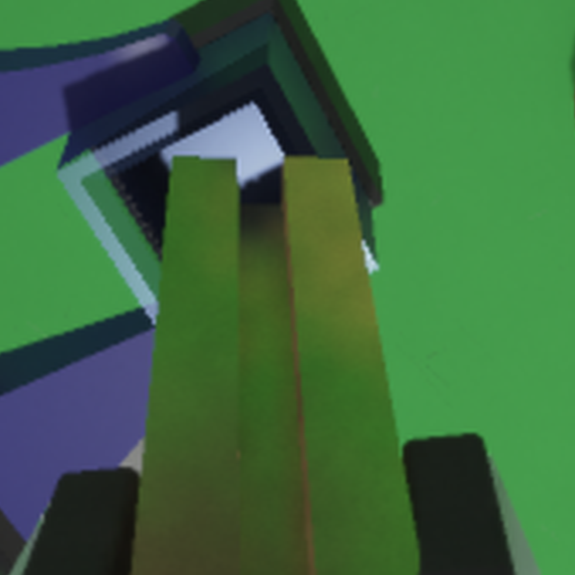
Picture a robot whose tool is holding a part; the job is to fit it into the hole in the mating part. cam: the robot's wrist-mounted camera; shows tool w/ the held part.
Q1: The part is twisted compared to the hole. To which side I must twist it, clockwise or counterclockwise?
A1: Counterclockwise
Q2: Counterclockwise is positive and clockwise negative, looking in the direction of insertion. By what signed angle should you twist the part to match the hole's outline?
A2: +29°
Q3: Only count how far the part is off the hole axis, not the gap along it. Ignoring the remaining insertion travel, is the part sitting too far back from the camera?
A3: No.
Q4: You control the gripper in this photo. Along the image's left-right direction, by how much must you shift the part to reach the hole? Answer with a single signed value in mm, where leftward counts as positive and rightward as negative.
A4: +4.9 mm
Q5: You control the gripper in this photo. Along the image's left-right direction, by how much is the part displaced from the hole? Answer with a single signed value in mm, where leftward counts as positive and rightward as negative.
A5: -4.9 mm
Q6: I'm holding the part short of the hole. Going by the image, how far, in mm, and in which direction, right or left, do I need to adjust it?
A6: 4.9 mm, left
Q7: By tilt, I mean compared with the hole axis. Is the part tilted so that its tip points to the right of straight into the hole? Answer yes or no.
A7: no
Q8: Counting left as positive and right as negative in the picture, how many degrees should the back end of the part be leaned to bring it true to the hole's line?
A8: 2°
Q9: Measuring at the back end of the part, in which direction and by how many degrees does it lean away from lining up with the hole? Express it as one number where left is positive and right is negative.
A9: -2°
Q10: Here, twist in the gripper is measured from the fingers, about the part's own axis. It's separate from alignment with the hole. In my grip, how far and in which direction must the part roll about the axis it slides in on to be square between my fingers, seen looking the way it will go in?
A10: 8° counterclockwise
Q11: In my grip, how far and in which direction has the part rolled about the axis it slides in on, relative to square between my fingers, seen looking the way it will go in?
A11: 8° clockwise
